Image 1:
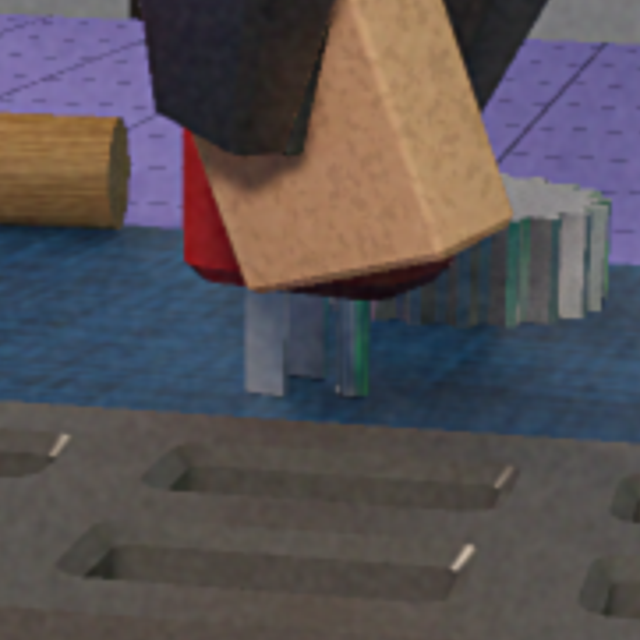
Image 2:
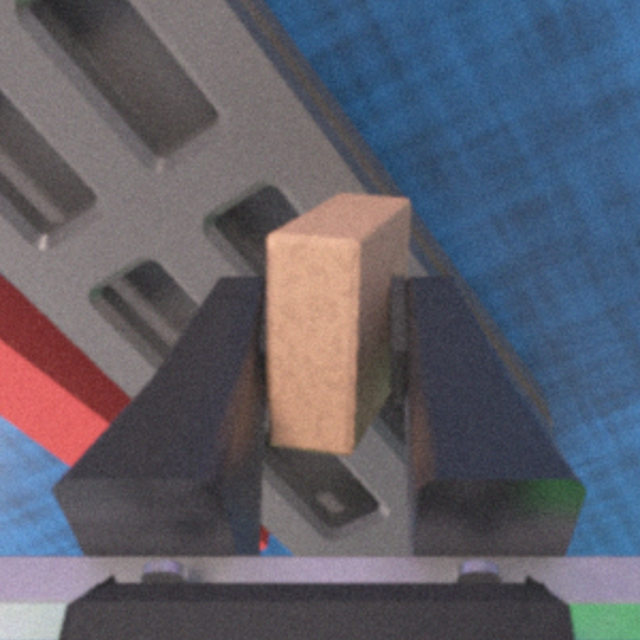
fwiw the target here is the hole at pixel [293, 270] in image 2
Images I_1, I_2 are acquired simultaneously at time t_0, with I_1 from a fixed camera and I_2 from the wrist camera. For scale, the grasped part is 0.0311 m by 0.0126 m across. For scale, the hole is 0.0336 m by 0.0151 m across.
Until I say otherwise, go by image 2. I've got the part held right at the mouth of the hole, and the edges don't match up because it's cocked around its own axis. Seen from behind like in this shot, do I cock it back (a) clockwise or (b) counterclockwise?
b

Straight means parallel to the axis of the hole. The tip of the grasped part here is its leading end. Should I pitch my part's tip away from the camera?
No.

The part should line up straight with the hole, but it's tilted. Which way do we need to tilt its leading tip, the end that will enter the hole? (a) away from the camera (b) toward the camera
b

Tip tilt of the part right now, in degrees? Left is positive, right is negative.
-14°

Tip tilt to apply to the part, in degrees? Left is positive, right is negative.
+14°

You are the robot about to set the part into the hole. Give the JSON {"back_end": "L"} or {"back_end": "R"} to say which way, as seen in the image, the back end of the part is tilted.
{"back_end": "L"}

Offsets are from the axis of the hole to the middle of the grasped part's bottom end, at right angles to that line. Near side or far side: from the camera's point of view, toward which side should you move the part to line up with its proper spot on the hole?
Far side

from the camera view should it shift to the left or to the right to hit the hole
to the left

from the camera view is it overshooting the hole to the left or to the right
to the right

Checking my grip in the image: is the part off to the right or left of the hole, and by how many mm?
Right, 14 mm
